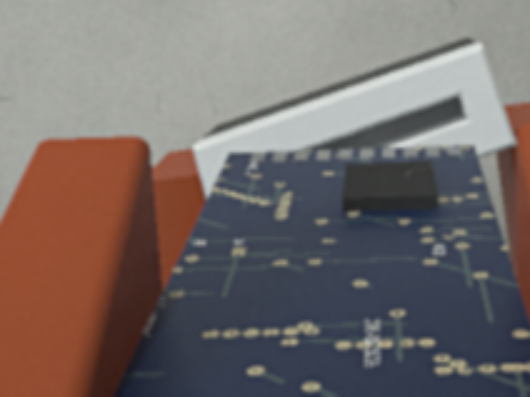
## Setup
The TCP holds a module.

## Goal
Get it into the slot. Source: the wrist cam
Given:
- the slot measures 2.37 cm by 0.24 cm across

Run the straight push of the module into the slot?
Not yet. Swing the module's rear end 6 deg toward the top of the picture, pivoting on its tip. Twist it 17 deg counterclockwise, as seen from its rear end. Then push it straight in.
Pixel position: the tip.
(352, 157)
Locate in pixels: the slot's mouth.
(354, 146)
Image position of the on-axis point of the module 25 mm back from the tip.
(345, 239)
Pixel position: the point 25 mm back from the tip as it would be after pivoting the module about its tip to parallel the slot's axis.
(347, 200)
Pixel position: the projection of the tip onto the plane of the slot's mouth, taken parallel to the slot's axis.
(353, 142)
